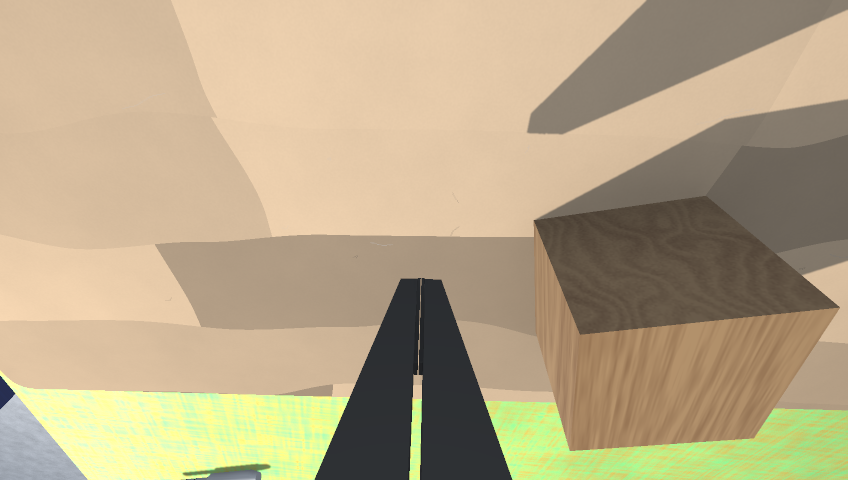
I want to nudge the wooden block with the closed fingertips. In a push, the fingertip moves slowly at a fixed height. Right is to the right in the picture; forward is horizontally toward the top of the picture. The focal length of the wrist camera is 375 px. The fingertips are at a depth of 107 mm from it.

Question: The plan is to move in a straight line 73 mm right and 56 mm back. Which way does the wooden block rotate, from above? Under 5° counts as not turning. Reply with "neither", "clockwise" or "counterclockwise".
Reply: counterclockwise

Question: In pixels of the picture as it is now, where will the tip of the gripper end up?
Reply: (620, 397)

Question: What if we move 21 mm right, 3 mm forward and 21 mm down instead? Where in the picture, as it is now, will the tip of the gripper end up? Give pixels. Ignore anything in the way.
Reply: (488, 232)

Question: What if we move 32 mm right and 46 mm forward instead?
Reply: (569, 123)

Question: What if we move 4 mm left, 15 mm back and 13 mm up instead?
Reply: (404, 355)

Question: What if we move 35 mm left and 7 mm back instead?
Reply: (302, 301)

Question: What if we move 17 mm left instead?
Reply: (360, 283)

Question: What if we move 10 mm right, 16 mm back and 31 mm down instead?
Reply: (450, 259)
